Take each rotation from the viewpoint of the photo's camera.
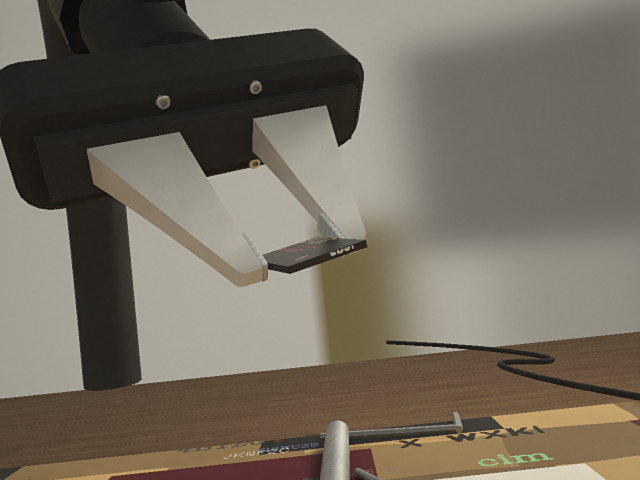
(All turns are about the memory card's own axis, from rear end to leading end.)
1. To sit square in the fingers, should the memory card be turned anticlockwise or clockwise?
Clockwise
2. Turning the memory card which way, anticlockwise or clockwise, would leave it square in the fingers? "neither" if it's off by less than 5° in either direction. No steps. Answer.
neither
